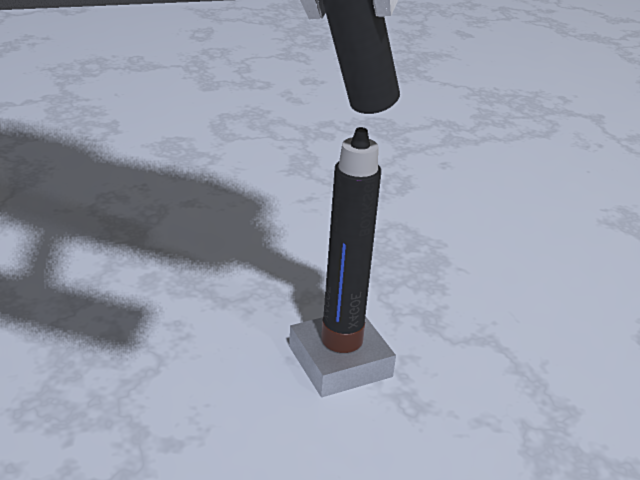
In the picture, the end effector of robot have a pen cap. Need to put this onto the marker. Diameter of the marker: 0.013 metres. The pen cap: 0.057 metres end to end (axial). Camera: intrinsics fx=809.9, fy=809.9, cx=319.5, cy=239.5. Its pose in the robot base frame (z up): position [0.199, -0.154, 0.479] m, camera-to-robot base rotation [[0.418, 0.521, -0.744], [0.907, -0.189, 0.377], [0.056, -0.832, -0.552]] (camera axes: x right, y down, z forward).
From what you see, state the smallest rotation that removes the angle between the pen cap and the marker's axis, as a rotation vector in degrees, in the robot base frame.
[-20, -3, 0]
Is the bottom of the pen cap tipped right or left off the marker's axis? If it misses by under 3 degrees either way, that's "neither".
Right
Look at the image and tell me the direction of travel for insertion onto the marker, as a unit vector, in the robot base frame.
[0.00, 0.00, -1.00]
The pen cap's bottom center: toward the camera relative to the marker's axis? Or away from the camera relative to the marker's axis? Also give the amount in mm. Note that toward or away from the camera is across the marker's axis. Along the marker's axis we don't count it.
Toward, 1 mm
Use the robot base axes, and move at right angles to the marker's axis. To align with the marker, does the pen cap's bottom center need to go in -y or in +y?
-y
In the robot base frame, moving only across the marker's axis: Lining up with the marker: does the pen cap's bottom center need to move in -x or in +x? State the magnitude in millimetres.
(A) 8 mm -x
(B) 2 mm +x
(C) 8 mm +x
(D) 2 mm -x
D
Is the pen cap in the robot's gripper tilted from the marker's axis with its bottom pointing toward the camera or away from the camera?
Away
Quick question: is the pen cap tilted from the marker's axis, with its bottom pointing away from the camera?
Yes
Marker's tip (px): (361, 129)
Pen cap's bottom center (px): (374, 98)
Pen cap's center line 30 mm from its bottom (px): (354, 13)
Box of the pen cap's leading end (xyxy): [349, 83, 400, 114]
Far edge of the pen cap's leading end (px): (374, 83)
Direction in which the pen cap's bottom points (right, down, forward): [0.24, 0.69, 0.69]
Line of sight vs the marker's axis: 64 degrees
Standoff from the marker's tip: 11 mm
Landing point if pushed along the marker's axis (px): (371, 131)
